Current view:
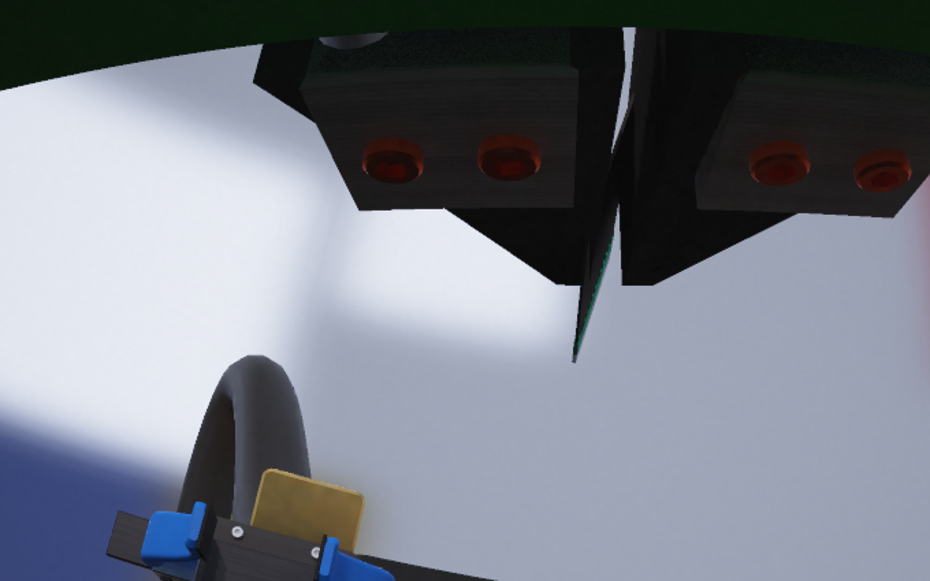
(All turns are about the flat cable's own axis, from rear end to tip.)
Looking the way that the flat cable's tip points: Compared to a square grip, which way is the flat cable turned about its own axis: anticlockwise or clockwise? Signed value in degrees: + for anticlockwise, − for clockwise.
-18
